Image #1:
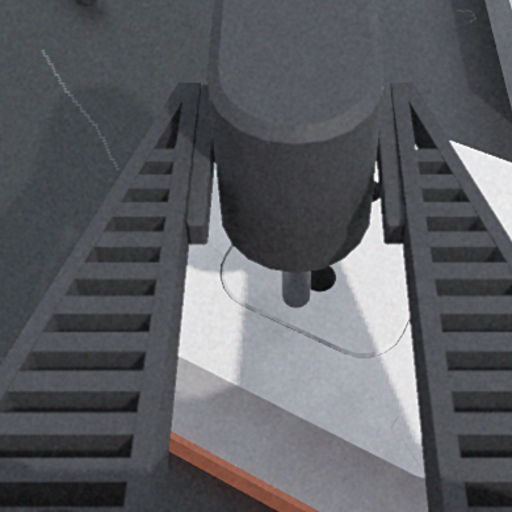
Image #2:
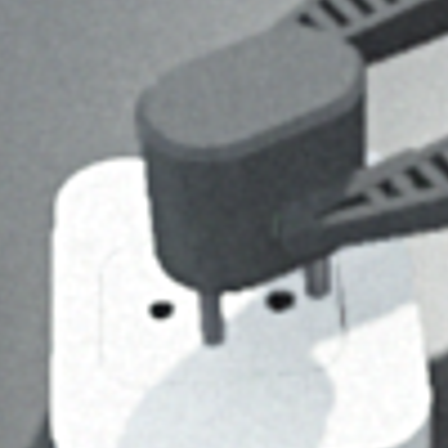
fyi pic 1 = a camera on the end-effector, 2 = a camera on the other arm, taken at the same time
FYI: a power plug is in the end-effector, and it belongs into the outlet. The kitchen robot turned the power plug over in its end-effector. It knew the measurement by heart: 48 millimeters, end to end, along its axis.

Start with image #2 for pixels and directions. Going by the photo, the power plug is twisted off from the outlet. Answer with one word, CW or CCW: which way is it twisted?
CCW
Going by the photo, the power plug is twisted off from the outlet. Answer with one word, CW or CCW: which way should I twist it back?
CW
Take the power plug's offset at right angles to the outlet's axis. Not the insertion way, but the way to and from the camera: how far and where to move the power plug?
6 mm farther from the camera
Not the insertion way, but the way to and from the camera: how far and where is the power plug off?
6 mm too close to the camera
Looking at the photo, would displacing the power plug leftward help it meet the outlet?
Yes
